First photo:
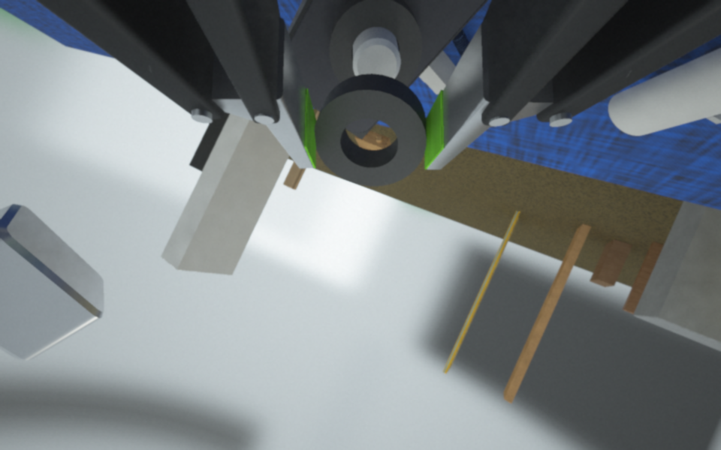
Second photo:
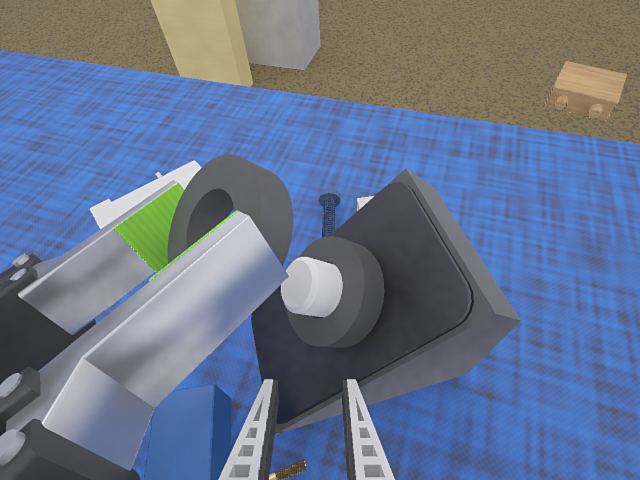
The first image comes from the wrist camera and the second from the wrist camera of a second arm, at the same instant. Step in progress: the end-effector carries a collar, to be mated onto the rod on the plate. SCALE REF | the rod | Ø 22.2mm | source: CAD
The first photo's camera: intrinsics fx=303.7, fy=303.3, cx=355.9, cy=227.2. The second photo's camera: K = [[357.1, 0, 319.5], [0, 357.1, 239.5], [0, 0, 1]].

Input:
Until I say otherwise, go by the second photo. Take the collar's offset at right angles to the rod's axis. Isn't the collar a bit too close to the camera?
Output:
Yes
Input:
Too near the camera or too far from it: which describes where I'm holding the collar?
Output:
Too near the camera.
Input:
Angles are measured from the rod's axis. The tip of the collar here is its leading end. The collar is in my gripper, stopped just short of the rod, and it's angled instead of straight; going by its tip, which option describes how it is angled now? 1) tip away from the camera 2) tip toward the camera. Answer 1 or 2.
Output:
1
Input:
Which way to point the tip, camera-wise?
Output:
Toward the camera.
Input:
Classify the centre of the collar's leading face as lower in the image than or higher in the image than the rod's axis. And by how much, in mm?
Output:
12 mm higher
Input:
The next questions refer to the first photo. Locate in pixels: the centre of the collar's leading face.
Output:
[372, 127]
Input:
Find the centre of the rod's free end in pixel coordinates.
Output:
[376, 66]
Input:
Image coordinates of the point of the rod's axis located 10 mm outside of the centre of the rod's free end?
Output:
[377, 76]
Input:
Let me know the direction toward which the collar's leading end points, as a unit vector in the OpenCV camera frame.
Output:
[0.14, -0.77, 0.62]
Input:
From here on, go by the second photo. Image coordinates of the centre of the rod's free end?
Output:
[295, 283]
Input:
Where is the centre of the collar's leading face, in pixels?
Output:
[242, 235]
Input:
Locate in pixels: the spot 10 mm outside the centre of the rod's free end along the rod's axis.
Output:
[275, 279]
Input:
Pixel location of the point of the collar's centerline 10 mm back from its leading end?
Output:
[216, 228]
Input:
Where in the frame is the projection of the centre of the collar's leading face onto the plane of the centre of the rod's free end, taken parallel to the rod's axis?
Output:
[311, 255]
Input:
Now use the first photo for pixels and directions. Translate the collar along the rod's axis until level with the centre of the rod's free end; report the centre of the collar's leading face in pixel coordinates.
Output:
[370, 92]
